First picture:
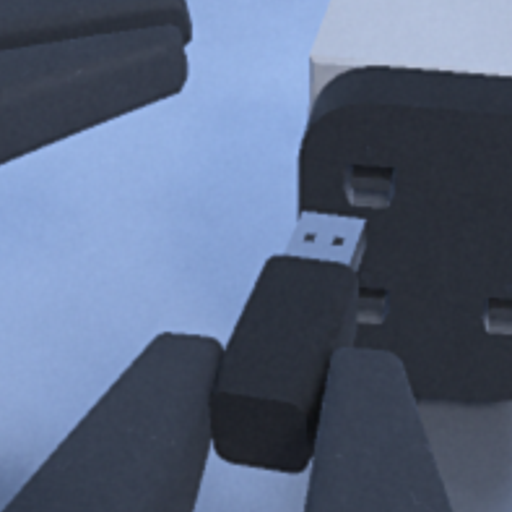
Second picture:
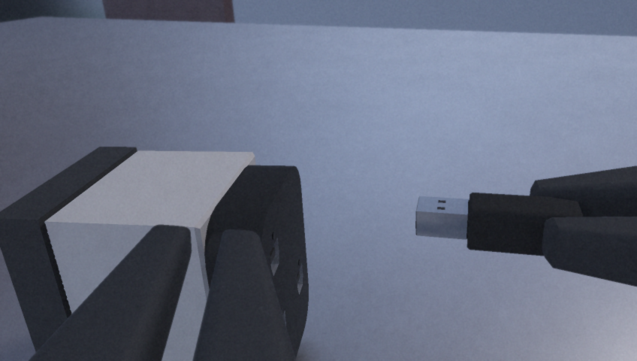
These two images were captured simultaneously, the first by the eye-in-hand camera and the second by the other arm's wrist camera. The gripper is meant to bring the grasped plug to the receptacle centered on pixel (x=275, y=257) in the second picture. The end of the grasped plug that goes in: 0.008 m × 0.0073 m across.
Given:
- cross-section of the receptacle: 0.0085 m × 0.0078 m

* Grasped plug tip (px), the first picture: (334, 239)
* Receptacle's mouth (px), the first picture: (369, 186)
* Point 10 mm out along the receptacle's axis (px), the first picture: (363, 219)
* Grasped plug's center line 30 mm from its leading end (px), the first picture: (272, 396)
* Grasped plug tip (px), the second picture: (417, 216)
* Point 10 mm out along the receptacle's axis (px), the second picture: (311, 259)
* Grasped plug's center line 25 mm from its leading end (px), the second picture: (526, 224)
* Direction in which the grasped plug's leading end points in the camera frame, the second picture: [-0.96, -0.05, 0.26]
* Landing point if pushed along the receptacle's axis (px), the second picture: (268, 212)
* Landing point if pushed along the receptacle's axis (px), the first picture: (364, 106)

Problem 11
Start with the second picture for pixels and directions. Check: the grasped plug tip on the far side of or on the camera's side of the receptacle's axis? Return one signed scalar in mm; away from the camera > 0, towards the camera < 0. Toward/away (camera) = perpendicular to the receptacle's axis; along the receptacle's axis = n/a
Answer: -9

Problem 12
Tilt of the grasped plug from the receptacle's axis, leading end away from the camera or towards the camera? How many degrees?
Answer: Away, 5 deg

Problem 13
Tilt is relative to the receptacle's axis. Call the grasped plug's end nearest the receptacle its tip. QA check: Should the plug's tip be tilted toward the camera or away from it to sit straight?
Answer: The tip should be tilted 5° toward the camera.

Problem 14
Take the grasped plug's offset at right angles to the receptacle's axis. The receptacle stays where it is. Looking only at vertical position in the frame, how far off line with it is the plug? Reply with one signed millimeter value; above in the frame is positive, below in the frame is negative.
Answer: +12 mm

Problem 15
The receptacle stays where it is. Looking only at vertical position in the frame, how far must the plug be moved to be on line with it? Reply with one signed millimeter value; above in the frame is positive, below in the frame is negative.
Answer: -12 mm

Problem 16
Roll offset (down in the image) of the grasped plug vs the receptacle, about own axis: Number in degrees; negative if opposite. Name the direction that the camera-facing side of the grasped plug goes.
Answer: 0

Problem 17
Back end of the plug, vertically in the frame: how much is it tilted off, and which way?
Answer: 3°, down

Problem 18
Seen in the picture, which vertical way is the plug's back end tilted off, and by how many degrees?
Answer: Down, 3°

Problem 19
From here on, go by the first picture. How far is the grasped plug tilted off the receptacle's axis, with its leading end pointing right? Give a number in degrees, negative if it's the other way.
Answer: 5
